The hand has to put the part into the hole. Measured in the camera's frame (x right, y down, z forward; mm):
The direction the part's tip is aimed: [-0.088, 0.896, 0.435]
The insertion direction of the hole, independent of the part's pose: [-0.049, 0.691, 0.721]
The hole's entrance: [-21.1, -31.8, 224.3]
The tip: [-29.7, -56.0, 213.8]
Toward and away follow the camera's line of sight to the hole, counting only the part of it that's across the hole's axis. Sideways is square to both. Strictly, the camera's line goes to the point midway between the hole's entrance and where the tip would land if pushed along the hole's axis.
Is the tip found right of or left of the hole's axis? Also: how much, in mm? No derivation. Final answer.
left, 8.7 mm
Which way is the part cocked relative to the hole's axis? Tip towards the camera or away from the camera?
towards
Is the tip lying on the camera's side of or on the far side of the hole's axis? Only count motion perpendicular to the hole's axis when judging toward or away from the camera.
far side
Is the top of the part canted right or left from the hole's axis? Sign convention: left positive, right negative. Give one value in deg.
-4
